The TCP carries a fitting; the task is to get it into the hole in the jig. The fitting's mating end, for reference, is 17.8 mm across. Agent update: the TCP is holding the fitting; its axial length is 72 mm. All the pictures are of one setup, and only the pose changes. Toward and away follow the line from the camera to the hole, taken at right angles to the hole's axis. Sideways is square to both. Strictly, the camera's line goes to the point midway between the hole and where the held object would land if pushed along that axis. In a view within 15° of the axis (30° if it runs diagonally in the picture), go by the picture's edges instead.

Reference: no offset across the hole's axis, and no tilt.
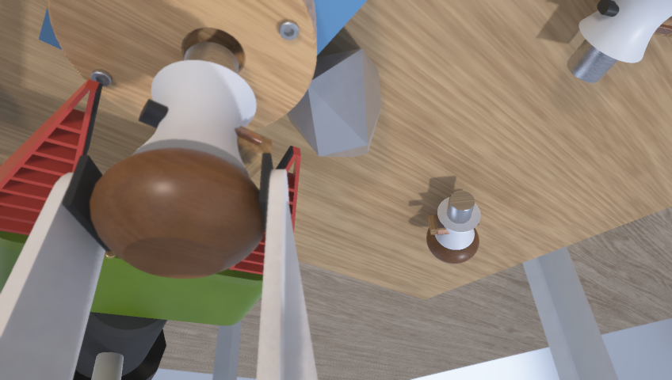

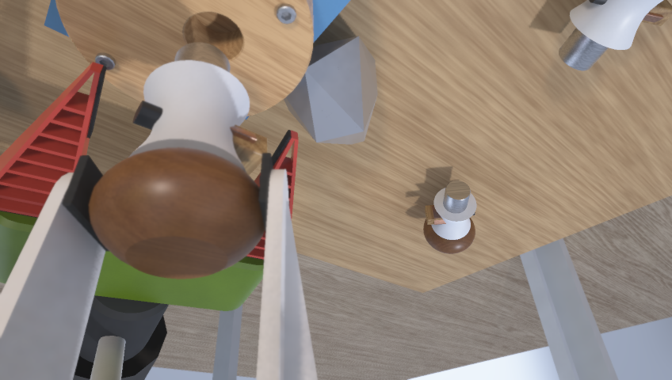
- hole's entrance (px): [213, 38]
